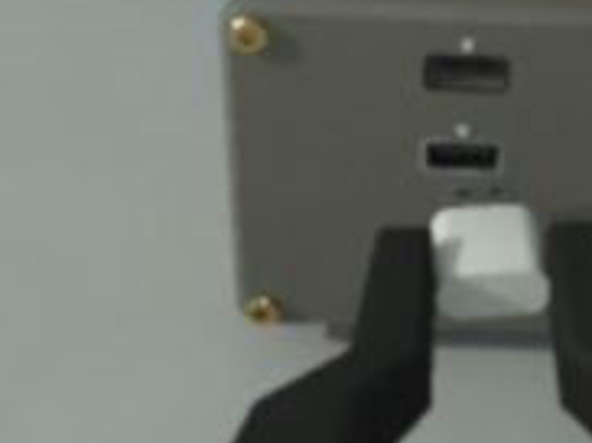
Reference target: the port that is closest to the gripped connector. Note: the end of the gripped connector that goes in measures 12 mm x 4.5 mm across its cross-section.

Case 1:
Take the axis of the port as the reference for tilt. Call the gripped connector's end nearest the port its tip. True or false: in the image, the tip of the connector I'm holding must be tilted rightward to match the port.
True
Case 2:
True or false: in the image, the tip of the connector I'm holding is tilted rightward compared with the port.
False
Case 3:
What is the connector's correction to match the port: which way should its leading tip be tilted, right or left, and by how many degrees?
Right, 4 degrees
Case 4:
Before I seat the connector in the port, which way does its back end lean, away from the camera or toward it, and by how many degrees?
Toward the camera, by 3 degrees.
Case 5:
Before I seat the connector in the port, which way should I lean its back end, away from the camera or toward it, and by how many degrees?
Away from the camera, by 3 degrees.
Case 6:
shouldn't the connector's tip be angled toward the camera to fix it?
yes
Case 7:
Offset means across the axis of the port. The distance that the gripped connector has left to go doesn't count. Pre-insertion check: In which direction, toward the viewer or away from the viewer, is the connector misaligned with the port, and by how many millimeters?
Away from the viewer, 2.4 mm
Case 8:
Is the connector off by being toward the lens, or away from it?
Away from the lens, 2.4 mm.
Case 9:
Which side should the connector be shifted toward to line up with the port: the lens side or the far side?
the lens side
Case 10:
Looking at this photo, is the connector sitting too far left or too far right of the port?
It's sitting too far right.
